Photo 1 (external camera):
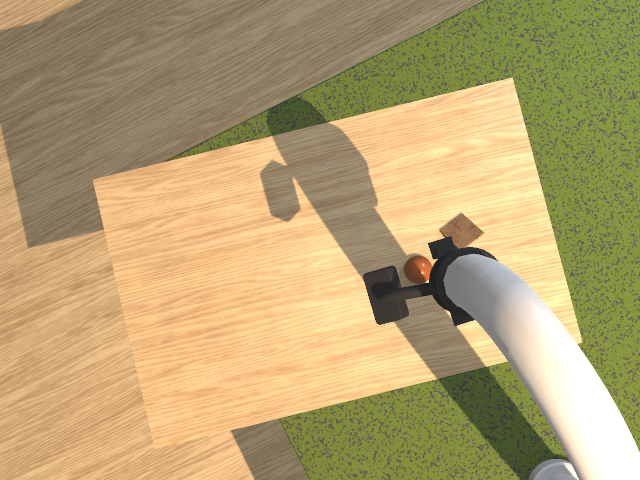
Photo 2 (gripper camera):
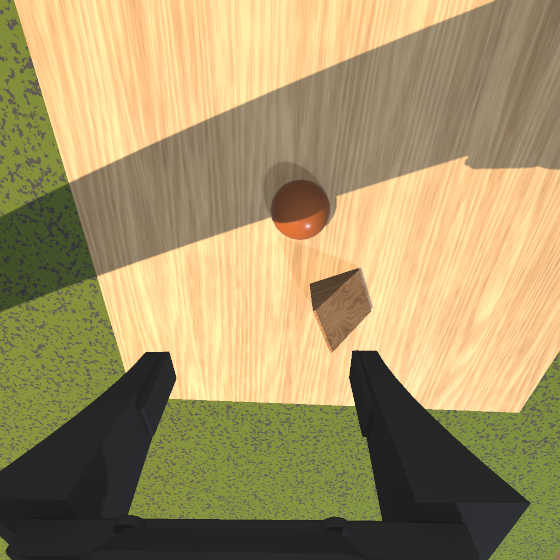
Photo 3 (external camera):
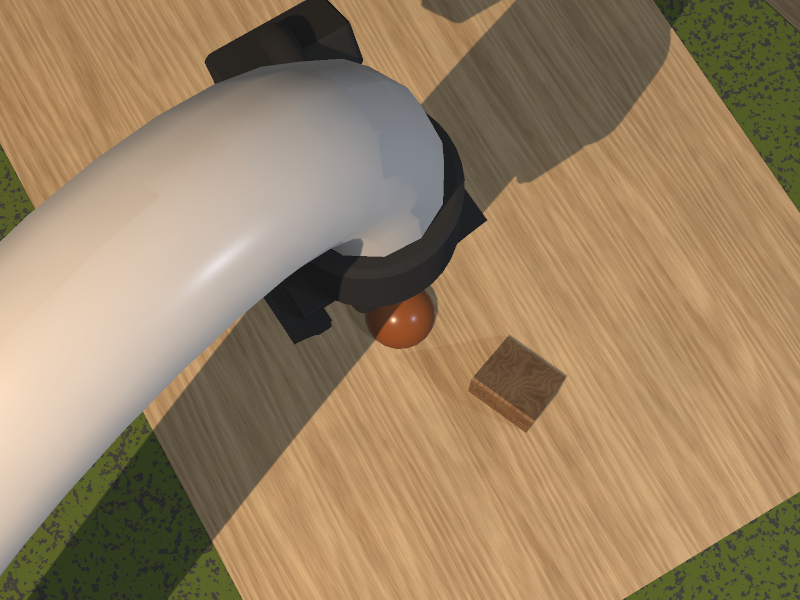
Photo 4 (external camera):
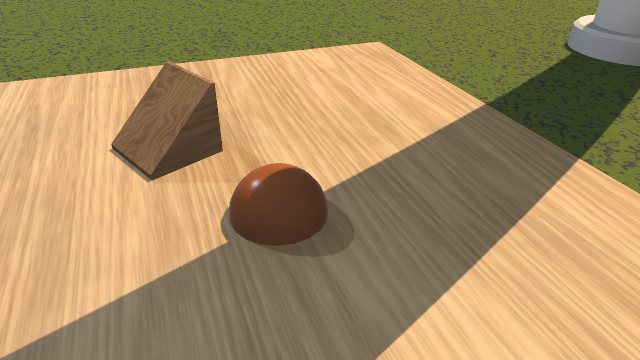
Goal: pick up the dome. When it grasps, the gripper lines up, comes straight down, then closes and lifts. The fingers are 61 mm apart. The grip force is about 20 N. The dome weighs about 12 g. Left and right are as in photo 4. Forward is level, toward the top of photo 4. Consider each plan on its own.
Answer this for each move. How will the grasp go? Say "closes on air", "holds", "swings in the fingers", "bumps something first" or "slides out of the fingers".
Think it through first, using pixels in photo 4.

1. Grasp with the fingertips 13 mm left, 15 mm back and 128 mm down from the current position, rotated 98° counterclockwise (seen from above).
Open fingertips: (246, 153) and (316, 224)
Their height above the table: 14 mm
Way in: clear.
The fingers overlap it by 8 mm from their tips.
They meet a corner or a slope.
That's too steep for friction to hold.
Answer: slides out of the fingers

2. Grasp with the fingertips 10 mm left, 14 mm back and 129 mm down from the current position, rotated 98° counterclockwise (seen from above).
Open fingertips: (254, 153) and (326, 222)
Their height above the table: 14 mm
Way in: clear.
The fingers overlap it by 8 mm from their tips.
They meet a corner or a slope.
That's too steep for friction to hold.
Answer: slides out of the fingers
